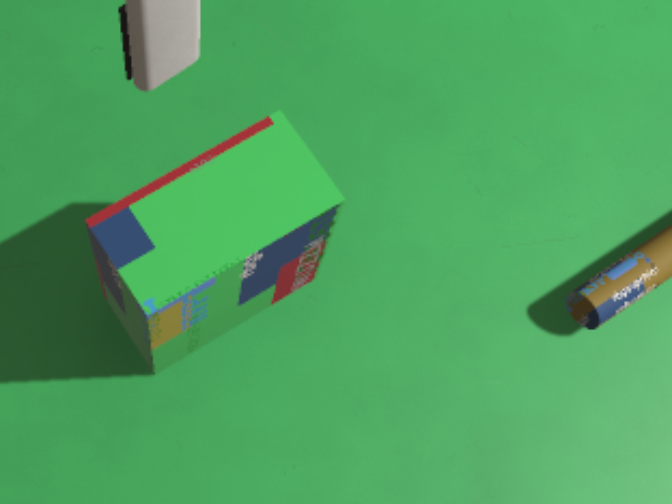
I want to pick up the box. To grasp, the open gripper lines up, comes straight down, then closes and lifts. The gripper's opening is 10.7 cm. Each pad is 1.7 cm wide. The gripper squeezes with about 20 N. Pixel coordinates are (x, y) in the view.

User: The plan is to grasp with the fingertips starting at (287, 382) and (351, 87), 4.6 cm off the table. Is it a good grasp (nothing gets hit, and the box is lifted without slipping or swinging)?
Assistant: No
